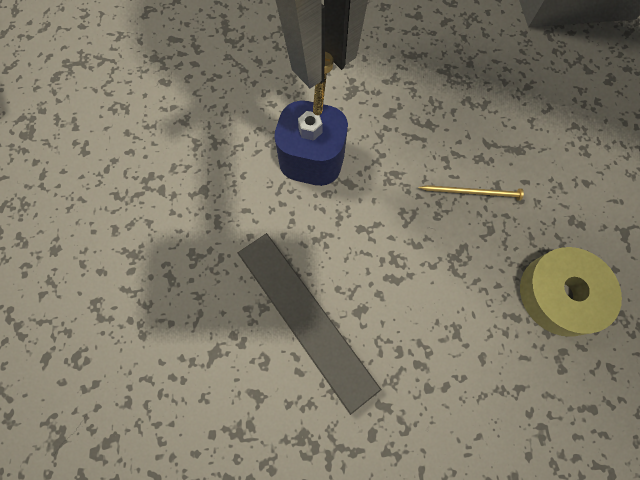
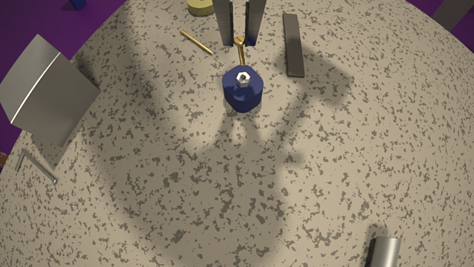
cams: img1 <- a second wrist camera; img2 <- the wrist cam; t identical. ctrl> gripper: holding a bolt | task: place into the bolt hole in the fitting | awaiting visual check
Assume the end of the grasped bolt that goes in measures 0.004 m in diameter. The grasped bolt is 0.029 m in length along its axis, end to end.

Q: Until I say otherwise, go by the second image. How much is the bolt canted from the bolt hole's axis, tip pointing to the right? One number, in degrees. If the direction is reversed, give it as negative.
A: 4.8
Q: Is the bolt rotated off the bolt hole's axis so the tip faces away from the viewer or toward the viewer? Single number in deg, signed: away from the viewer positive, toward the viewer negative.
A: -0.2
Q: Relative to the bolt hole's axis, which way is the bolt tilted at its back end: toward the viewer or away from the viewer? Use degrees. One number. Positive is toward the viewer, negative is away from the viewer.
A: -0.2
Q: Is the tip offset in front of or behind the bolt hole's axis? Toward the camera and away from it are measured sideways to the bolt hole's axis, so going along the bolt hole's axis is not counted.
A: behind
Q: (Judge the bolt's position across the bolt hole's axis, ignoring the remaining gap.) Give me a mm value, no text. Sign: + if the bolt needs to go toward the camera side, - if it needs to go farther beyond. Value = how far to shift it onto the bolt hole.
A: 5
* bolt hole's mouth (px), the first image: (310, 120)
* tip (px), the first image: (317, 111)
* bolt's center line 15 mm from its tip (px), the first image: (320, 86)
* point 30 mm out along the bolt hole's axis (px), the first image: (308, 73)
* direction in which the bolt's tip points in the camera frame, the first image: [-0.07, 0.37, 0.93]
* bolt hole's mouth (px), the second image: (243, 77)
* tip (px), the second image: (242, 63)
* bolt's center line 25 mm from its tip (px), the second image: (239, 42)
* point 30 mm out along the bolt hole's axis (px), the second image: (243, 54)
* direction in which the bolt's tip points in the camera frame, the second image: [0.11, 0.31, 0.94]
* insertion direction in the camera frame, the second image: [0.03, 0.31, 0.95]
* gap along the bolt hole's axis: 12 mm
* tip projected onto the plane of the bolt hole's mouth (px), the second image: (242, 72)
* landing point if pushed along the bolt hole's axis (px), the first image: (317, 128)
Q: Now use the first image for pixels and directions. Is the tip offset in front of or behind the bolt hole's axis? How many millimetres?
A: in front, 4 mm
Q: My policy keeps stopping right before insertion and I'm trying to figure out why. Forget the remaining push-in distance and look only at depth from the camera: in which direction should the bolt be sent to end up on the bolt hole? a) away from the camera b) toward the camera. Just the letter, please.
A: a
